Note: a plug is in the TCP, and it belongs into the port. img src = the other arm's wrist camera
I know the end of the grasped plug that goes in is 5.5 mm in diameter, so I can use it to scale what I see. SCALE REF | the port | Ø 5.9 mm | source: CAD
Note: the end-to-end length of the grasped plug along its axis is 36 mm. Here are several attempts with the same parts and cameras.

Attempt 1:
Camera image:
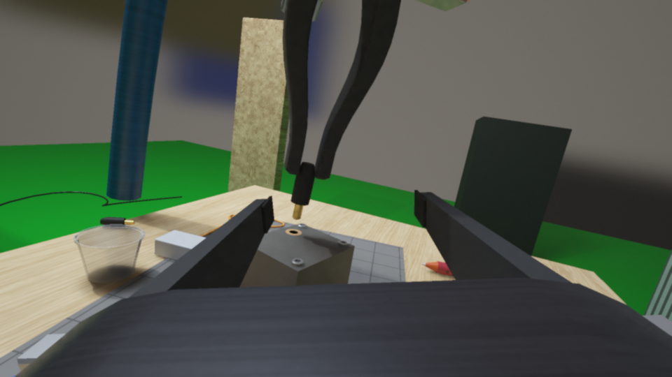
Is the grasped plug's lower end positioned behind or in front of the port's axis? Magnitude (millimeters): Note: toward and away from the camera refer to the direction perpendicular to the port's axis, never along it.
2.3 mm in front

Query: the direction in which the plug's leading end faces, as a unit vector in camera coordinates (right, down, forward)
[-0.23, 0.95, 0.22]

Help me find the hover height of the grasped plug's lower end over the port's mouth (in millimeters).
10.0

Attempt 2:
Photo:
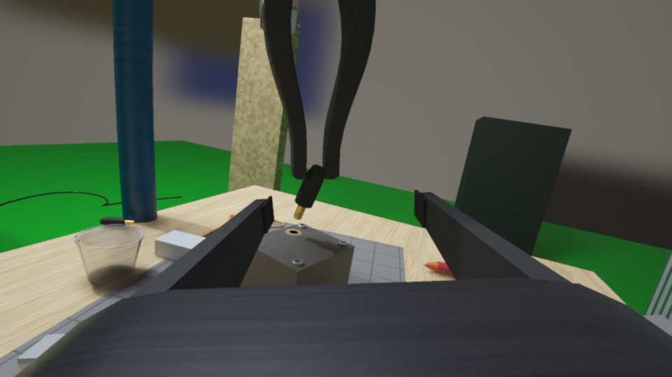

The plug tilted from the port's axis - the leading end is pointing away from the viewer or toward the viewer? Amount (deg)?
8.0 degrees away

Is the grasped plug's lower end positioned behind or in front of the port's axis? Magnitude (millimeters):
4.0 mm in front

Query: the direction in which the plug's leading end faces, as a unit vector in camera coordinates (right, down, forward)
[-0.40, 0.86, 0.32]

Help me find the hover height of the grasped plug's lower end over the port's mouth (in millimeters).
11.0

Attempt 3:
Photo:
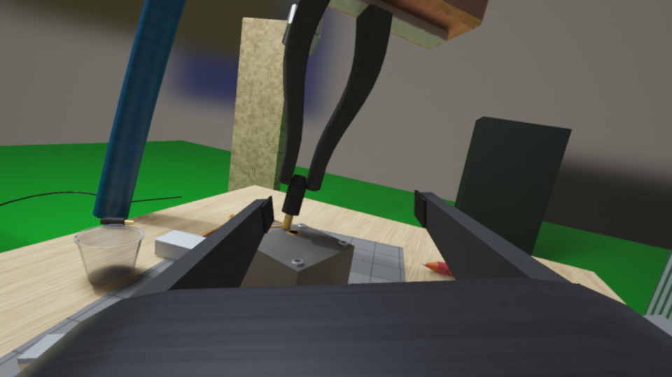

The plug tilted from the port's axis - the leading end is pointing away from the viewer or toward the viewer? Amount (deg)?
7.0 degrees toward

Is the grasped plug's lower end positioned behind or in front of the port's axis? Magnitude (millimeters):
2.2 mm behind

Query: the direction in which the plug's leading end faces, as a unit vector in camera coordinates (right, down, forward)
[-0.27, 0.96, 0.09]

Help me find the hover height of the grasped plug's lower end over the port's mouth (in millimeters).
0.5
